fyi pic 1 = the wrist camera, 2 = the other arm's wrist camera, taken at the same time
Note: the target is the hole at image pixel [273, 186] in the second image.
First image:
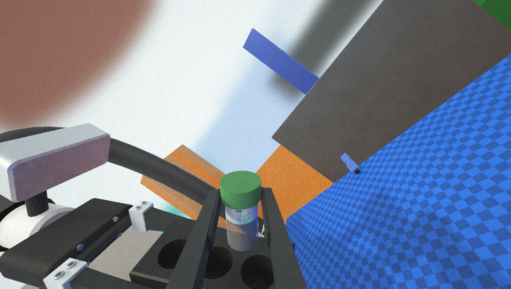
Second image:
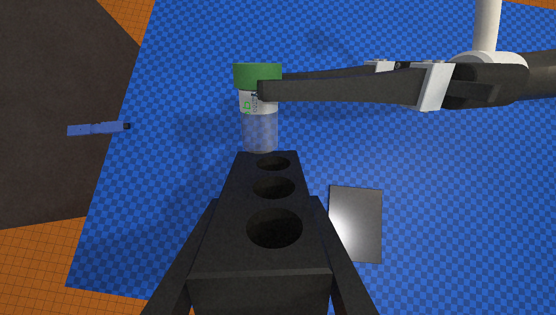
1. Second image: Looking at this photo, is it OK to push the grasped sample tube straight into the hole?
No. Tilt the grasped sample tube's back end 3° away from the viewer, pivoting on its tip. Shift the grasped sample tube 8.2 mm to the right and 20.5 mm toward the viewer. Then push it straight in.
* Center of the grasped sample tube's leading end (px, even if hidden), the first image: [243, 238]
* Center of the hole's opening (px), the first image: [215, 261]
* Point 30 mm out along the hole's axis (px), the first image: [214, 233]
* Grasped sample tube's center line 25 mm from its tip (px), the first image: [242, 213]
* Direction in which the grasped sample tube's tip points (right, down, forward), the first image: [0.00, 0.94, 0.34]
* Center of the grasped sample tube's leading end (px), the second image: [260, 147]
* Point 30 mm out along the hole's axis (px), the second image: [273, 143]
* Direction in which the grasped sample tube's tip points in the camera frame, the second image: [-0.01, 0.90, 0.43]
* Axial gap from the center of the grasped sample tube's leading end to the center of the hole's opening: 19.7 mm
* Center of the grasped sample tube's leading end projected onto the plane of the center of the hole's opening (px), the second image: [261, 172]
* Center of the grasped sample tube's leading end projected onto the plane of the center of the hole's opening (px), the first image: [242, 256]
